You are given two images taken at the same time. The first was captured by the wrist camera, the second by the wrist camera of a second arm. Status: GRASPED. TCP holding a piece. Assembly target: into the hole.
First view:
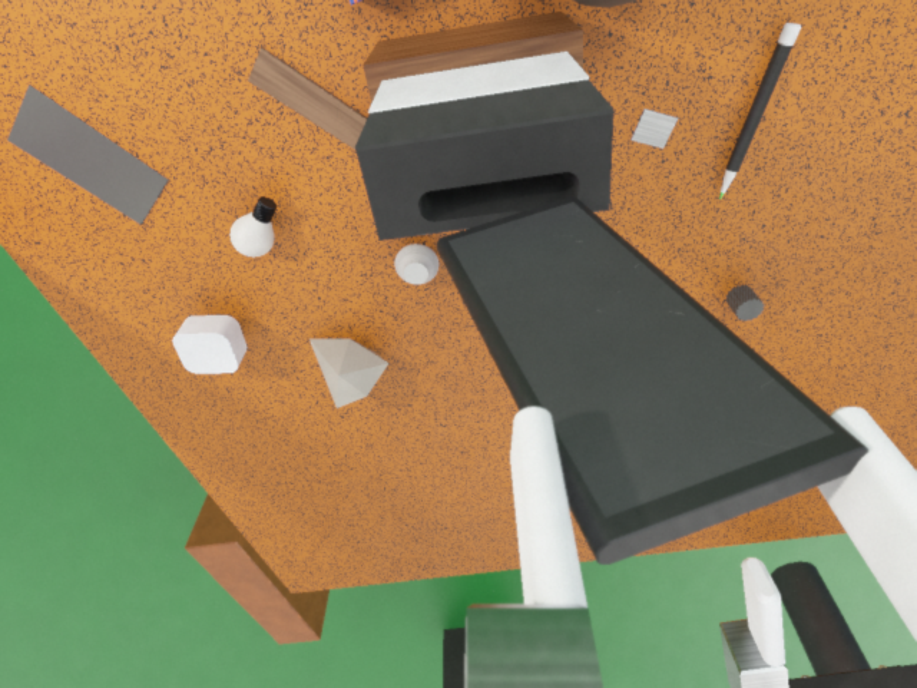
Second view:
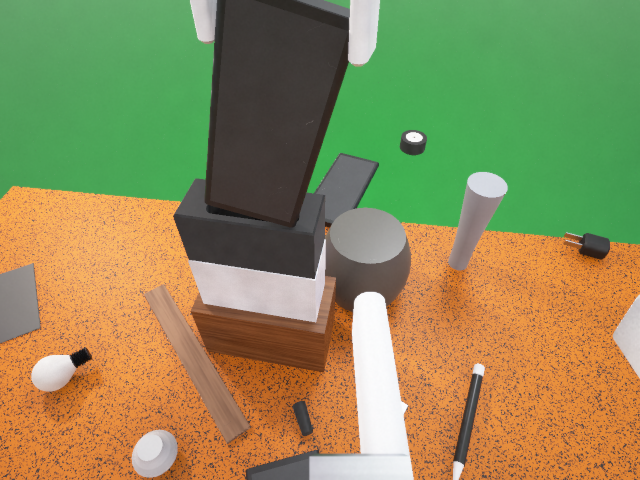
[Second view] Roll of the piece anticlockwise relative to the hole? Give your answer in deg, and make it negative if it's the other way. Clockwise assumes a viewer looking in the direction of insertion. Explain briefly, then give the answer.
Across its tip, its midline runs from (205,199) to (295,224)
Matched to the hole, that would run from (206,197) to (295,225)
So it's rolled about 3° anticlockwise
Answer: 3
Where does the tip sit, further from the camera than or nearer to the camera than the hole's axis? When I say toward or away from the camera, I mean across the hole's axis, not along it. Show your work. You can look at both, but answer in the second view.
The second view: tip at (251,211), hole at (252,212)
The first view: tip at (508,226), hole at (498,197)
Let g be the gap along the axis, d the offset away from the second view's camera, and s the offset to the right in the second view
s ≈ -0.9 mm
In the second view it looks 0.3 mm out along the axis: 0.72 g + 0.69 d = 0.3
In the first view it looks 11.3 mm out along the axis: 0.4 g - 0.86 d - 0.31 s = 11.3
Solving: g = 8.8 mm, d = -8.7 mm
Answer: nearer
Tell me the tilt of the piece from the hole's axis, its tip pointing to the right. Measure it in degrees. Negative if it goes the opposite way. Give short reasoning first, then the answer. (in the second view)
Tip at (251,211)
50 mm back along its center line: (262,152)
If it were straight, that would be at (240,146)
The difference has a component of 21.1 px to the right
At about 1.84 px/mm, that's 21.1 / 1.84 = 11.5 mm
Its rear end leans asin(11.5 / 50) = 13° that way, so its tip points to the left
Answer: -13
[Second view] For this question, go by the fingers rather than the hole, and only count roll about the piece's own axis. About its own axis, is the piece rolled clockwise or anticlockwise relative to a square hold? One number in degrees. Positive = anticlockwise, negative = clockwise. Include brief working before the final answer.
Across its tip, its midline runs from (205,199) to (295,224)
Square in the fingers, that would run from (208,192) to (293,230)
So it's rolled about 11° anticlockwise
Answer: 11
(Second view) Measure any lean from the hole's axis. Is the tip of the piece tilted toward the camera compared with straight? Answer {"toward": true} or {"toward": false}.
{"toward": false}
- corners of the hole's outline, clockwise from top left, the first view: (416,192), (579,170), (579,202), (422,223)
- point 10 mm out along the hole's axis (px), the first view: (500,208)
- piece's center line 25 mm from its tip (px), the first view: (532,255)
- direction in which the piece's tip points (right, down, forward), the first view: [-0.26, -0.59, 0.77]
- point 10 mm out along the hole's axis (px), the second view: (250,200)
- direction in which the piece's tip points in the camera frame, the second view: [-0.25, 0.60, 0.76]
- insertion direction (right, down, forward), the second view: [0.00, 0.67, 0.74]
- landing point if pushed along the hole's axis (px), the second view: (252,221)
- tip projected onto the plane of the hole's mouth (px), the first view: (506,216)
